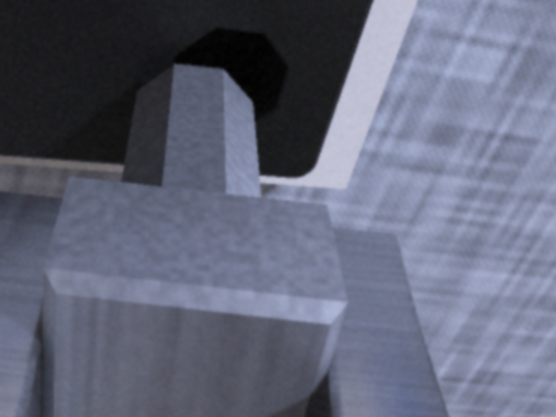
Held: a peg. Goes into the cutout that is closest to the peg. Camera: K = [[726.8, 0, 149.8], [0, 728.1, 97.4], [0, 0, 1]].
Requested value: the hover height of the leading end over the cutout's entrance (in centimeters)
0.3 cm
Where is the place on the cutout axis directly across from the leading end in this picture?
(233, 99)
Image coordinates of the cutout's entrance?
(227, 84)
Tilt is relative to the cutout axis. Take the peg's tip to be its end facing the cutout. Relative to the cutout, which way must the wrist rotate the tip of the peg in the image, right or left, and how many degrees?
Left, 9 degrees
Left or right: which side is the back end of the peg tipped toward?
Left
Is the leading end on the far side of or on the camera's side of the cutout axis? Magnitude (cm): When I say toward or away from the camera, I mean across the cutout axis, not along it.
0.0 cm
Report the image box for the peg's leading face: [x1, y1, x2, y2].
[134, 65, 251, 164]
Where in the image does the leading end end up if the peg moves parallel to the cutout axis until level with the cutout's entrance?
(188, 100)
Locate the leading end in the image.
(192, 116)
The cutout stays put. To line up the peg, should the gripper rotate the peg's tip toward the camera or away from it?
Rotate the tip 4° toward the camera.
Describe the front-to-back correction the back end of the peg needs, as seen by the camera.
Leaning away from the camera
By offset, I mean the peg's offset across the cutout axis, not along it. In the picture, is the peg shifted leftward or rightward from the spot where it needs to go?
It's shifted leftward.
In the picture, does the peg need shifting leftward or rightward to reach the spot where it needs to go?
It needs shifting rightward.
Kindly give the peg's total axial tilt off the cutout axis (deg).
10 degrees
